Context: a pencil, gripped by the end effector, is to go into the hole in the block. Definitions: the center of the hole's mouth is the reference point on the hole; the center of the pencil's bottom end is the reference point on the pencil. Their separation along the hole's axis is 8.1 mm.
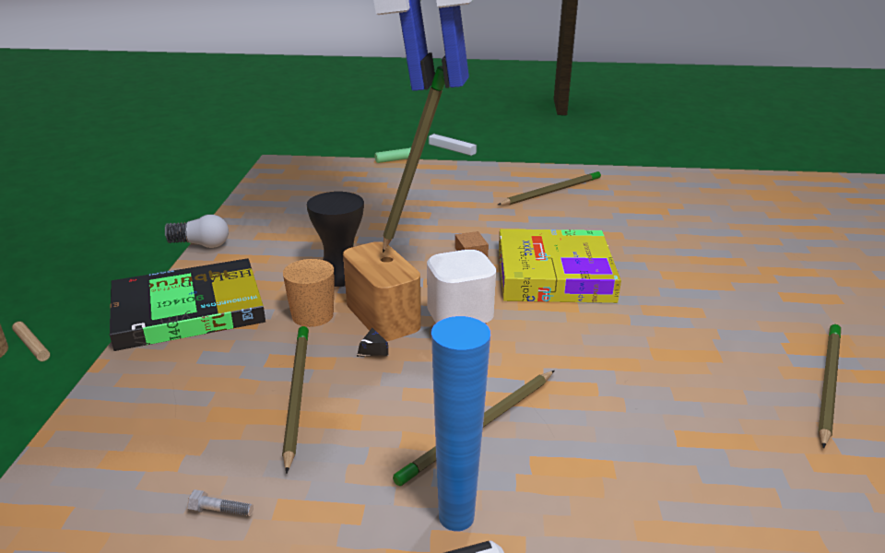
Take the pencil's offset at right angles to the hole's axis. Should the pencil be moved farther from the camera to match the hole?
Yes
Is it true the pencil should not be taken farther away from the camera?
No
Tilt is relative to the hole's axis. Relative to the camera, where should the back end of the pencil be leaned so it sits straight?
Away from the camera
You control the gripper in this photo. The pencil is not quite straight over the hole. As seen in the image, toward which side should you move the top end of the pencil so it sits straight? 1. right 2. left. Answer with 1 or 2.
2
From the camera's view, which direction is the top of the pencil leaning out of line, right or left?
Right
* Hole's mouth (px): [386, 258]
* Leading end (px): [383, 252]
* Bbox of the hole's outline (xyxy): [380, 255, 392, 261]
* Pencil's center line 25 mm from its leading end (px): [393, 221]
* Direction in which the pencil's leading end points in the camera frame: [-0.31, 0.79, 0.53]
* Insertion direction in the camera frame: [-0.01, 0.87, 0.50]
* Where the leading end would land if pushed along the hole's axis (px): [383, 263]
